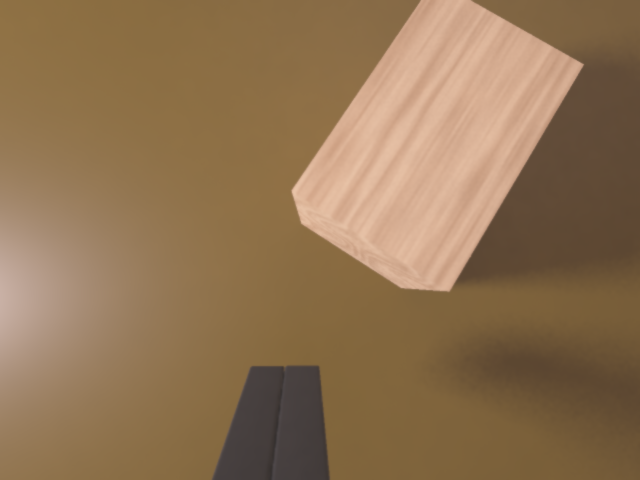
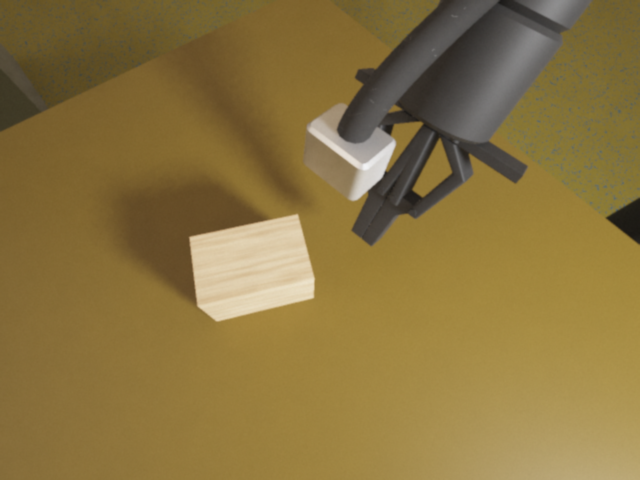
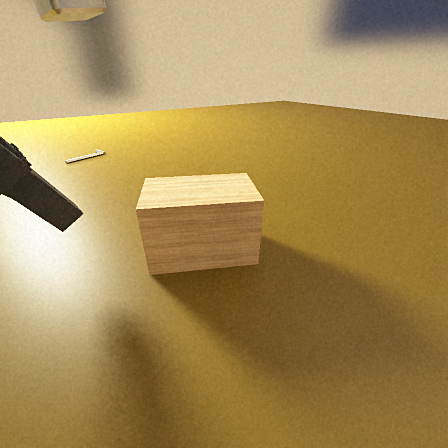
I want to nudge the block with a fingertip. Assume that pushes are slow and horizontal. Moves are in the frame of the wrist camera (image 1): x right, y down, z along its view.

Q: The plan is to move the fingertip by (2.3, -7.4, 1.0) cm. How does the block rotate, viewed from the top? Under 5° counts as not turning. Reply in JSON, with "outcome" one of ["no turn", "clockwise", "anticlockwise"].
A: {"outcome": "clockwise"}

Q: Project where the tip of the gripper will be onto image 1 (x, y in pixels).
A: (362, 143)

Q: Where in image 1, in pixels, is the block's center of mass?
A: (415, 159)

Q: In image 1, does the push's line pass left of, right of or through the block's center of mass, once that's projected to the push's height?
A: Left of it
